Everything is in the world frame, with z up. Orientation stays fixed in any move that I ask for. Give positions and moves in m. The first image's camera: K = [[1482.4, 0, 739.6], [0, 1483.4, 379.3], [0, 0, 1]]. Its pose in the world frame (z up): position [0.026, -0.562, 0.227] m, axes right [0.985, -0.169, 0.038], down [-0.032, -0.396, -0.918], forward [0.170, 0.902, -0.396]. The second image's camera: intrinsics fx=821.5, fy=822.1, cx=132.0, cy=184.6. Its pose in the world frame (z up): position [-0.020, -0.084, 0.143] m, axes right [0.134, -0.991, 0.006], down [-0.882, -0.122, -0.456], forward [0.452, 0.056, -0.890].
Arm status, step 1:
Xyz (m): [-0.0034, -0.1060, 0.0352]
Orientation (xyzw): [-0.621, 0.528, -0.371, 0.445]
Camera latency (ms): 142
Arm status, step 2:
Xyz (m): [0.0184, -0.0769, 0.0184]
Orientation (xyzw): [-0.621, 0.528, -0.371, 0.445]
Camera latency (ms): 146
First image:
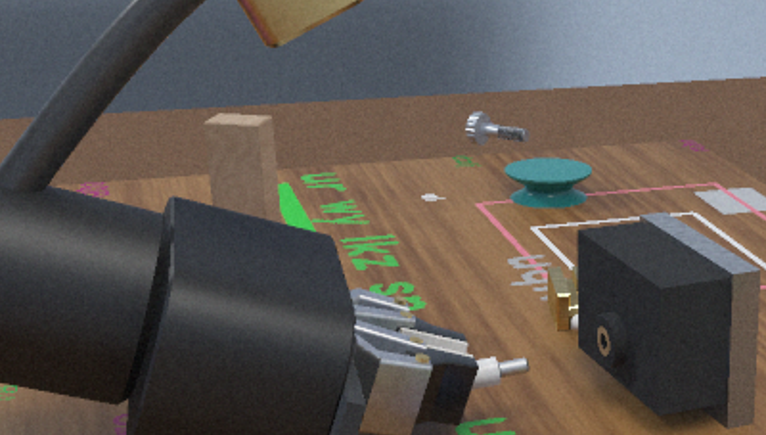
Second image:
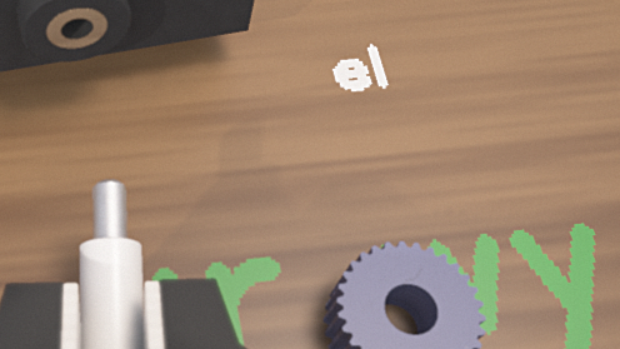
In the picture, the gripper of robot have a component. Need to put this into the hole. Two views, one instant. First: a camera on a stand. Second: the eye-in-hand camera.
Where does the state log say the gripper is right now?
[0.0184, -0.0769, 0.0184]
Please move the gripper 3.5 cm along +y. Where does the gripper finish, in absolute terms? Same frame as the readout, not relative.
[0.0184, -0.0419, 0.0184]
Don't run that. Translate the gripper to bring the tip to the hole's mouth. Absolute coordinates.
[0.0460, -0.0671, 0.0226]
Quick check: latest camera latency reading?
146 ms
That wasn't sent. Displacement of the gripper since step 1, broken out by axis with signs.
[0.0218, 0.0291, -0.0168]
